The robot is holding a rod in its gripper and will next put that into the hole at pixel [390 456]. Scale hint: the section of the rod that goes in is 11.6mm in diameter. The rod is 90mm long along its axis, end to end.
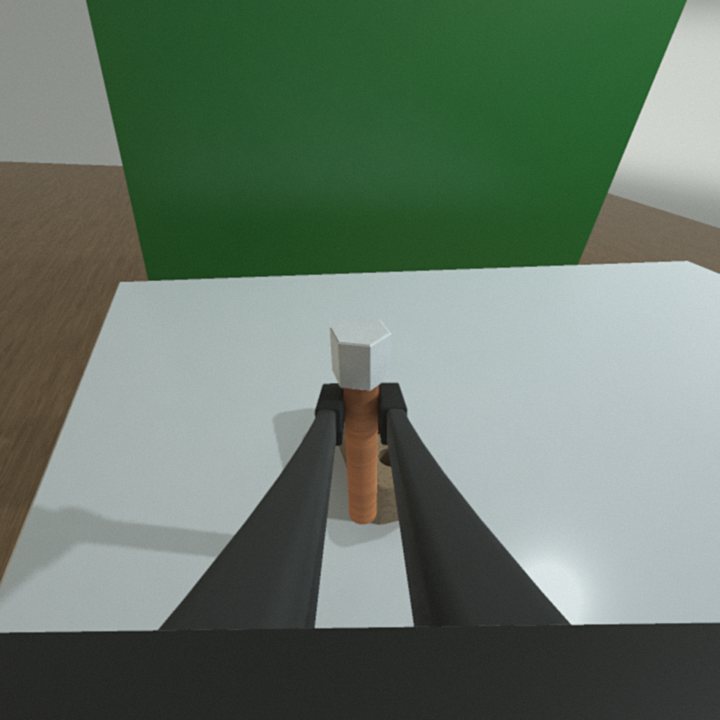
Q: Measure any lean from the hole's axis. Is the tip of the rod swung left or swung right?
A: It's swung right.
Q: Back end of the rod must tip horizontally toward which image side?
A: Right
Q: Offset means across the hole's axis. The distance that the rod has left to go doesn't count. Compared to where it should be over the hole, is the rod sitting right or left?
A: left
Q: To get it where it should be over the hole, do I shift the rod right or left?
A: right
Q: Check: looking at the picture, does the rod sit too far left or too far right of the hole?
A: Too far left
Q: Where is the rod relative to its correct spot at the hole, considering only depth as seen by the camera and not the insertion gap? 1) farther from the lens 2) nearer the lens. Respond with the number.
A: 2
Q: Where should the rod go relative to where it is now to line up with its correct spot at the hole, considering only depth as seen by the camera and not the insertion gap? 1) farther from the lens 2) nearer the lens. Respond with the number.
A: 1
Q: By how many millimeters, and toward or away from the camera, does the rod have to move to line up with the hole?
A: 42 mm away from the camera.
